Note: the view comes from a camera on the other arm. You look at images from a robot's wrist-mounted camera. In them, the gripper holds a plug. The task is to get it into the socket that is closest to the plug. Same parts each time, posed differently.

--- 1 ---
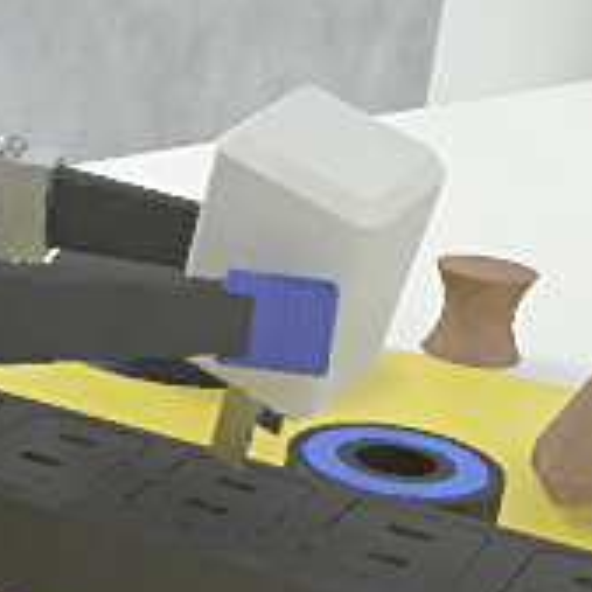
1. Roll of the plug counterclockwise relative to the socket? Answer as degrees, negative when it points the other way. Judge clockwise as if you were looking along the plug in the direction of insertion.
-5
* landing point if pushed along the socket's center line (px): (237, 499)

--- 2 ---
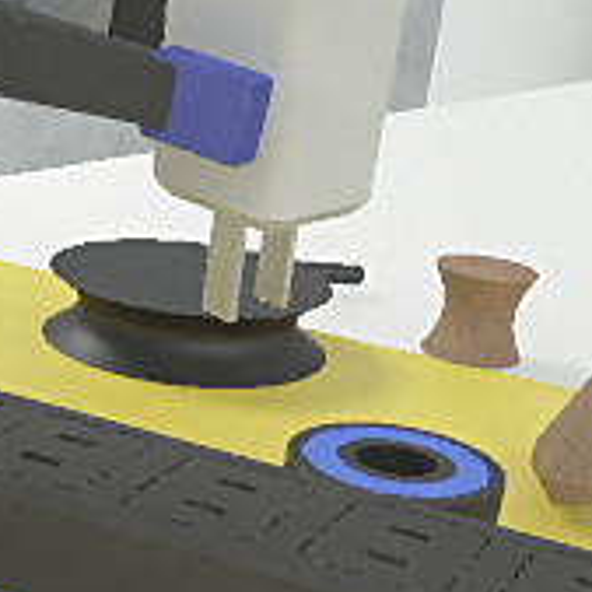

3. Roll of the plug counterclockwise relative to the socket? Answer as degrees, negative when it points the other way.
-18
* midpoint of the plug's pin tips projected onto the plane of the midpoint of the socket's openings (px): (222, 489)

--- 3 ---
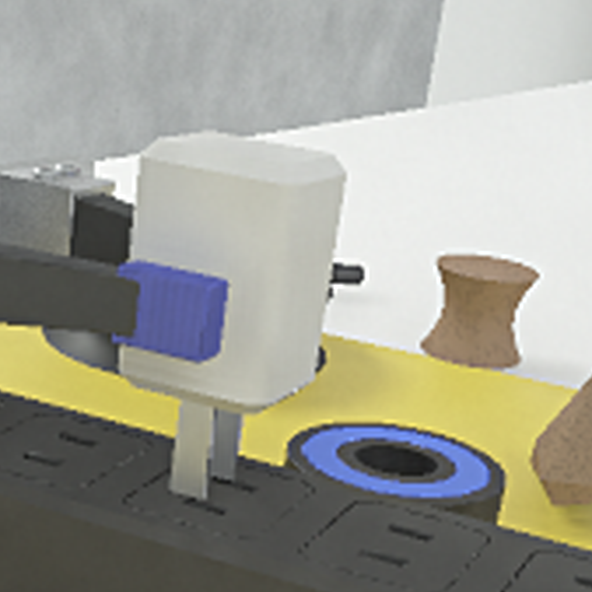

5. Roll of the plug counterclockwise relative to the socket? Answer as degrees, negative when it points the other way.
1
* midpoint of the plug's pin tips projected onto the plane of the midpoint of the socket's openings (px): (202, 489)

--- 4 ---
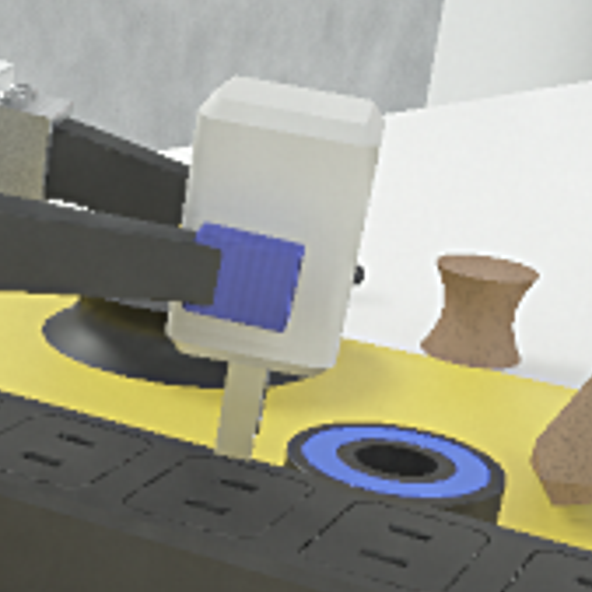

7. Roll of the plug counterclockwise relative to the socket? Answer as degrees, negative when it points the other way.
17
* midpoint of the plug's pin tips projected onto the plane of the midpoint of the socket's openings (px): (230, 492)
